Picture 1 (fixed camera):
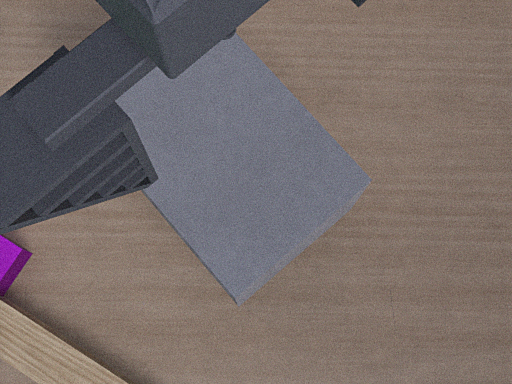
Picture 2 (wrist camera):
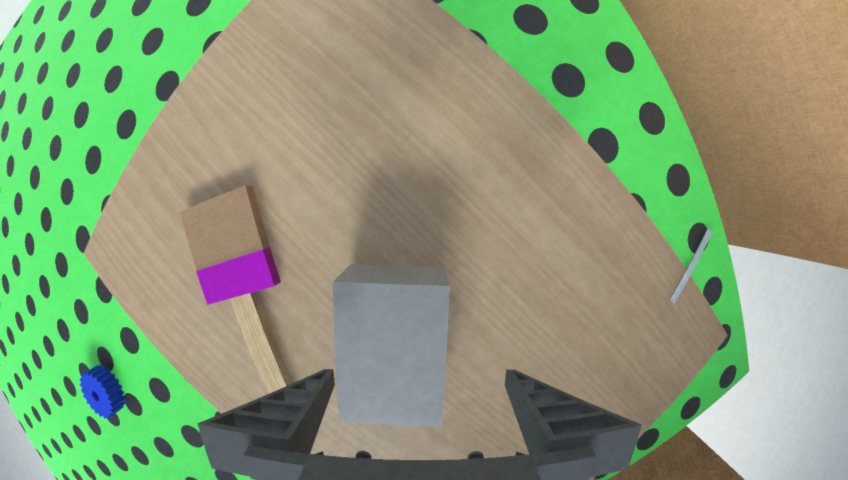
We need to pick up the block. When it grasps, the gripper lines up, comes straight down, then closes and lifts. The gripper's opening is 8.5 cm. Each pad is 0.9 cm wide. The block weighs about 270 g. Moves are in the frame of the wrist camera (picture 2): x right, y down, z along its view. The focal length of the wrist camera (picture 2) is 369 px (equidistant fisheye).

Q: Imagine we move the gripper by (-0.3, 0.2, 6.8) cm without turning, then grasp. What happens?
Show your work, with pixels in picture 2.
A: Open fingertips: (353, 343) and (479, 344)
Their height above the table: 1.3 cm
Way in: a finger hits the block at (336, 377).
Answer: A finger hits the block on the way in.

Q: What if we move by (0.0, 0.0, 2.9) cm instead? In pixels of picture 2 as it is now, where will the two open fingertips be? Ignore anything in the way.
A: (345, 359) and (494, 359)

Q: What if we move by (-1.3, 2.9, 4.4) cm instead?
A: (332, 394) and (467, 396)

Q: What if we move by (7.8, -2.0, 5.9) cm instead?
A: (476, 315) and (596, 310)

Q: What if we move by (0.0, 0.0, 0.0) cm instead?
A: (334, 376) and (505, 376)

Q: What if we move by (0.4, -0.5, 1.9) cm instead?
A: (349, 356) and (505, 356)

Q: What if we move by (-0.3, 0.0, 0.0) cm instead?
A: (329, 376) and (500, 377)

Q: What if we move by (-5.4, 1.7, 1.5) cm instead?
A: (253, 387) and (399, 398)

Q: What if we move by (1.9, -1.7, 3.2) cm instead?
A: (378, 329) and (526, 328)
